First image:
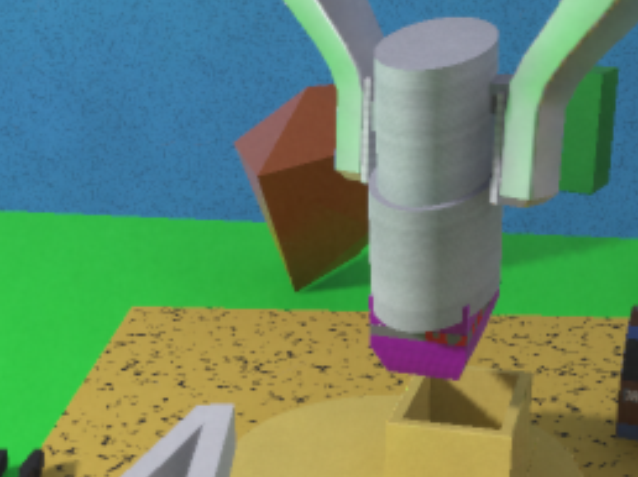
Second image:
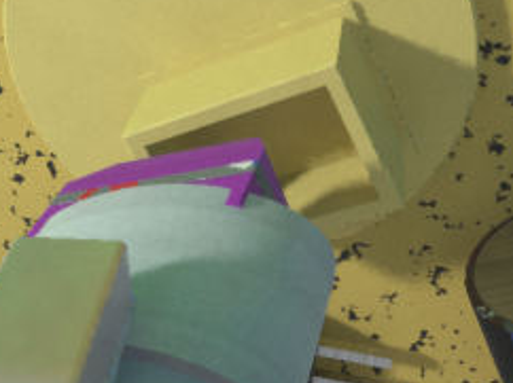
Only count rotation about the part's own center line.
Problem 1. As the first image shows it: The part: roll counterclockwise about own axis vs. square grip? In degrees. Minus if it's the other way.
+19
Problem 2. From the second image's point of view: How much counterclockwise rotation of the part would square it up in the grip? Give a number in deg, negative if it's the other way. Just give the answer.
-19
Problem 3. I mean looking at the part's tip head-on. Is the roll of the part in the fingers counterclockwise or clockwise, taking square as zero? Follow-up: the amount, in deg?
clockwise, 19°
